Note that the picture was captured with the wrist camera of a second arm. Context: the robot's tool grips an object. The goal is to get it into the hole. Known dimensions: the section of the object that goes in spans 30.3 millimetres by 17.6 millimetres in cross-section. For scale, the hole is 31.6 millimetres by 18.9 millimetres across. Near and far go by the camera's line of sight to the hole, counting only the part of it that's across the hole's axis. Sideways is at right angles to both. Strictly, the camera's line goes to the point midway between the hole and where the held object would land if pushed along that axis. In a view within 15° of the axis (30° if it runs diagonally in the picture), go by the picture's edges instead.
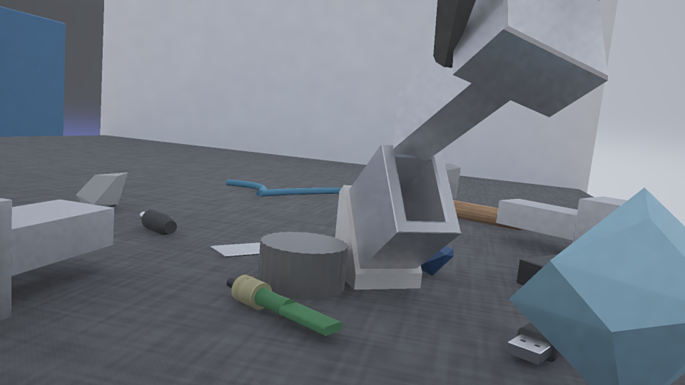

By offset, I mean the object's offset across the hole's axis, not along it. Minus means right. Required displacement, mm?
-20.7 mm

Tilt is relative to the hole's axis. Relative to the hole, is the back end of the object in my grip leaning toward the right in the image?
Yes

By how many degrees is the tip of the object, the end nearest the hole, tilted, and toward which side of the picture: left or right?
9° to the left

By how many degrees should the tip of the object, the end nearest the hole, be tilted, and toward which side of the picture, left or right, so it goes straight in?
9° to the right

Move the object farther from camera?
No

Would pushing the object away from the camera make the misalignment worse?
Yes

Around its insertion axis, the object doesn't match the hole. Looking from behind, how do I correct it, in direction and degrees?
Counter-clockwise by 13°

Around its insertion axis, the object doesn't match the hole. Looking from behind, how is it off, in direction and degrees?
Clockwise by 13°

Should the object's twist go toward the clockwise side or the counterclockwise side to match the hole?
counterclockwise

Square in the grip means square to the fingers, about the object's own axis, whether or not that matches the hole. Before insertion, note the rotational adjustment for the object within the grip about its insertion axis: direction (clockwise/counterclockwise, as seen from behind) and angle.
Counterclockwise, 23°

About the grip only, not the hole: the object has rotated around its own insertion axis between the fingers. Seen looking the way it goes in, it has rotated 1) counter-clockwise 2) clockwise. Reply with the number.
2

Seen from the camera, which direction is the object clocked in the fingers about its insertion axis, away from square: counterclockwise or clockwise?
clockwise
